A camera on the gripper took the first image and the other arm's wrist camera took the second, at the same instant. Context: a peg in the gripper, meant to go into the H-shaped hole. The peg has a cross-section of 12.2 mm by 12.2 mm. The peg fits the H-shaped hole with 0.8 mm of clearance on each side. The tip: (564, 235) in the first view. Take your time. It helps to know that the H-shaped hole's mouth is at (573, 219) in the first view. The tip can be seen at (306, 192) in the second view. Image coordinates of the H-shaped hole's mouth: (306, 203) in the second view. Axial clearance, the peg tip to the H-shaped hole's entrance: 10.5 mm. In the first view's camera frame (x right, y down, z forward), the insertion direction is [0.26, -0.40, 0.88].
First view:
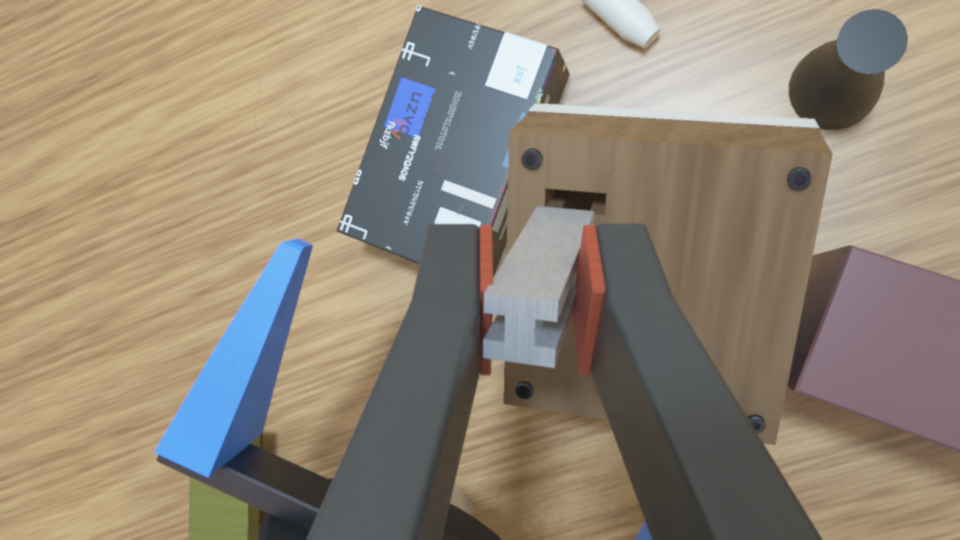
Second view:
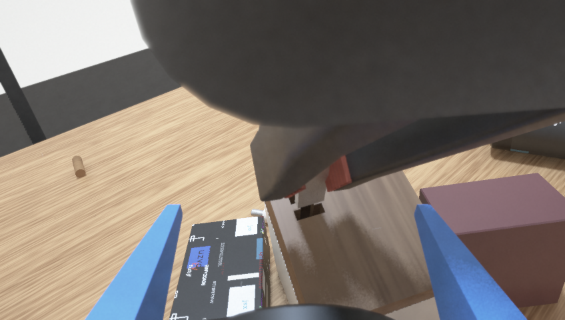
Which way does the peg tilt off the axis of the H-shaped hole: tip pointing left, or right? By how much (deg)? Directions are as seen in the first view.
0°
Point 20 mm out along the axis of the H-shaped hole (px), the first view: (559, 252)
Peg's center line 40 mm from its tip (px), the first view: (525, 317)
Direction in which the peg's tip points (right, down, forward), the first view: [0.27, -0.40, 0.88]
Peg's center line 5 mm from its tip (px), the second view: (306, 187)
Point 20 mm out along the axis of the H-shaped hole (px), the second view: (308, 181)
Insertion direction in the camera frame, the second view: [0.00, 0.57, 0.82]
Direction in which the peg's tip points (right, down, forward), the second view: [0.00, 0.57, 0.82]
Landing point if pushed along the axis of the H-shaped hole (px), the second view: (305, 204)
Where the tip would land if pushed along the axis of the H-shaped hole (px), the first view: (571, 219)
